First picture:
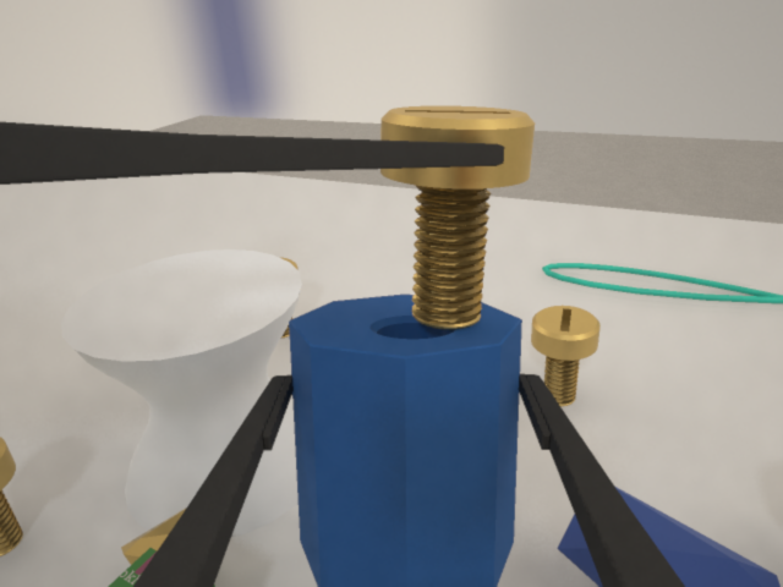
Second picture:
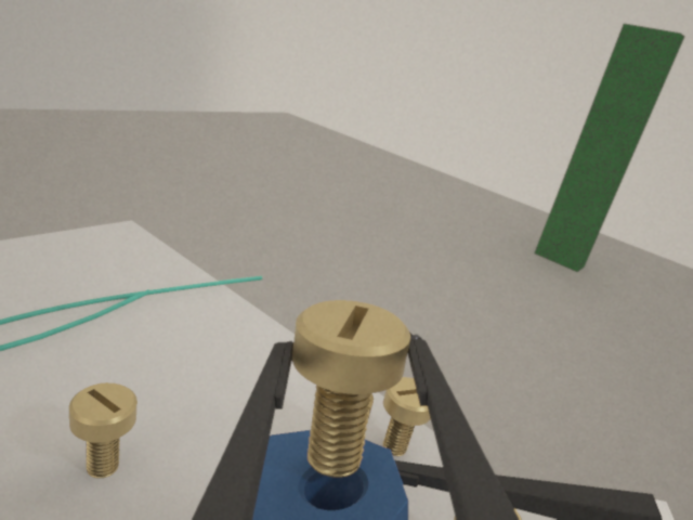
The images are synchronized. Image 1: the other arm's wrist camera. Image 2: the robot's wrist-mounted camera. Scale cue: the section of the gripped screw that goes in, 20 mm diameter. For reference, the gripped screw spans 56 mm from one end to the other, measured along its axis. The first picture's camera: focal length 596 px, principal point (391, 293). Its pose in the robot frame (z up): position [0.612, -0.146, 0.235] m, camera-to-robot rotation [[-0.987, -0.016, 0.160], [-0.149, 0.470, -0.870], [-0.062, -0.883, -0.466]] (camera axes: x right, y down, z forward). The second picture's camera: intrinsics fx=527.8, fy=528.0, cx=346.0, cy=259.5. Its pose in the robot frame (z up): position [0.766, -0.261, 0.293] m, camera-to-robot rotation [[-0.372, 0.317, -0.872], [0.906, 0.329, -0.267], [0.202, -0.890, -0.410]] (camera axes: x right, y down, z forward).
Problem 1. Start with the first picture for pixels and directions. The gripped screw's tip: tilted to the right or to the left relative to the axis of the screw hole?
left
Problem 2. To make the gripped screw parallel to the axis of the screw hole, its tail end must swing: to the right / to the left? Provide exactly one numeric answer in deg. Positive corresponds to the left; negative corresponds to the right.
2
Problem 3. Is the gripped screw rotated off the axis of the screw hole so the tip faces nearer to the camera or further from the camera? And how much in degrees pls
9 degrees further
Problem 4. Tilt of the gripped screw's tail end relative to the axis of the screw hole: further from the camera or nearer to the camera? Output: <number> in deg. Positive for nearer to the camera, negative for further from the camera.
9
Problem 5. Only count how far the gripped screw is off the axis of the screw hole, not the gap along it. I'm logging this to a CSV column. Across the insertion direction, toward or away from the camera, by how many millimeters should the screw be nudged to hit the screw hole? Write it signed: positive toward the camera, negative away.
2.6
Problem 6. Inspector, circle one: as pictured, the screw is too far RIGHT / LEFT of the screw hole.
Right
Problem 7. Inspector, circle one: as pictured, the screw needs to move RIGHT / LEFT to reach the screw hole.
Left
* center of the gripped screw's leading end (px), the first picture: (446, 315)
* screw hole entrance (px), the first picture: (413, 326)
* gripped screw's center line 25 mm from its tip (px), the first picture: (450, 230)
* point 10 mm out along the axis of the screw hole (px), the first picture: (413, 291)
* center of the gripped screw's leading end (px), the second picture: (334, 459)
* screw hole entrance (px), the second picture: (333, 483)
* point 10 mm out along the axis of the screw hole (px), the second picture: (332, 459)
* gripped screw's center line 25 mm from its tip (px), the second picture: (342, 400)
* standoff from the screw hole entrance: 2.4 mm
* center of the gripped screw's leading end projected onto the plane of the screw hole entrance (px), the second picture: (334, 464)
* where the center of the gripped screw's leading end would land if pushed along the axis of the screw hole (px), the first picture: (446, 324)
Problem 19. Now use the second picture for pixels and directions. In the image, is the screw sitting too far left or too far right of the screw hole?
Right
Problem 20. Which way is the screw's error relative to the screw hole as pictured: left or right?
Right
